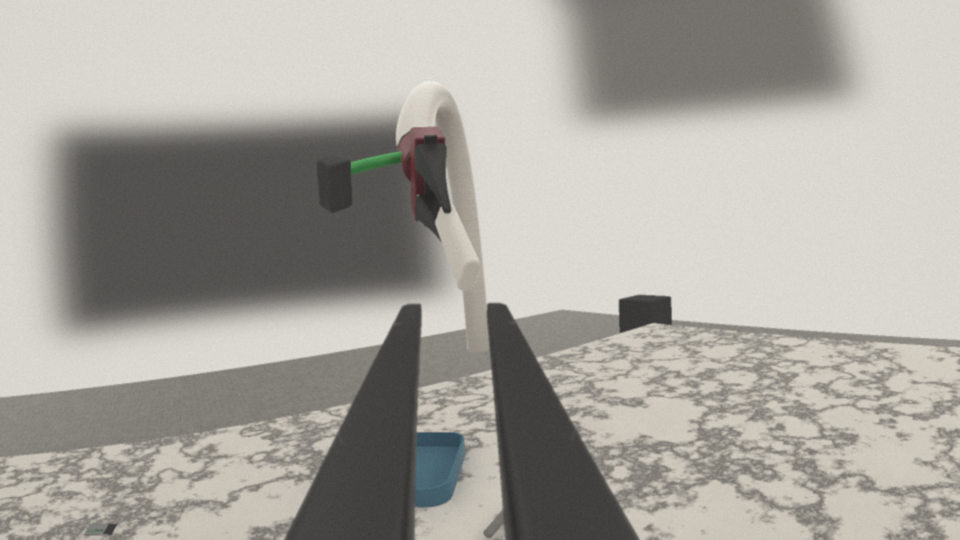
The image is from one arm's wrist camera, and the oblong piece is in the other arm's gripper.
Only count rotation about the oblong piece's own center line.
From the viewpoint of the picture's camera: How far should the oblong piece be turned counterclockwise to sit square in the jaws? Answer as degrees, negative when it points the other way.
18
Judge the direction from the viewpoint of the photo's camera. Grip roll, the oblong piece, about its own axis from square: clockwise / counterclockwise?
clockwise
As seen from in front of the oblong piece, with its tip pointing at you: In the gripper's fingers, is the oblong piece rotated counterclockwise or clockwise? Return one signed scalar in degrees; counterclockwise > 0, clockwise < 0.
-18
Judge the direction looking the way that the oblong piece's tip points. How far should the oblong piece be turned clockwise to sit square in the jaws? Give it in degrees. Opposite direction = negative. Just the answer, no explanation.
18
